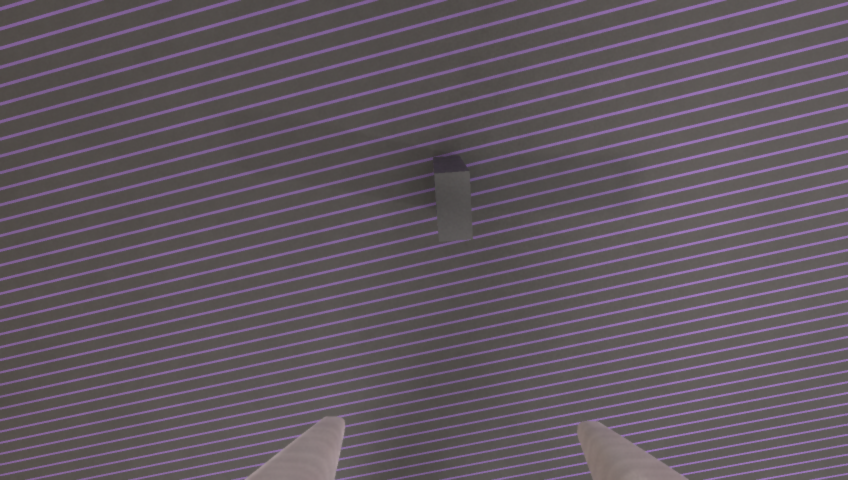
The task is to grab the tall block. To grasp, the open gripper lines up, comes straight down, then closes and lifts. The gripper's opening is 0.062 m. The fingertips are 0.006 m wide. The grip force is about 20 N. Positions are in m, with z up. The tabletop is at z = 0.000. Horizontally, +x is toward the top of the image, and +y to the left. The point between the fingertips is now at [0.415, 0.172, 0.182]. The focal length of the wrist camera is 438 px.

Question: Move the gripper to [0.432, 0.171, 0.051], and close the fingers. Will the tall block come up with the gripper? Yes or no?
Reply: Yes

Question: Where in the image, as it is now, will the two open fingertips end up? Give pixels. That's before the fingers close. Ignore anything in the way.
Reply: [390, 232] and [504, 233]

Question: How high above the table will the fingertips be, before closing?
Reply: 0.051 m

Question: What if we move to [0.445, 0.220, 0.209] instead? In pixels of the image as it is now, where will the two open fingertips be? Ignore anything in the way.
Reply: [55, 384] and [382, 390]

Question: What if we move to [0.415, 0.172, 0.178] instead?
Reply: [347, 412] and [571, 417]

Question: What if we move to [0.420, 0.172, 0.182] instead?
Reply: [343, 407] and [579, 412]

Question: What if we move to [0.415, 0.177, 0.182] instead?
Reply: [327, 423] and [560, 428]
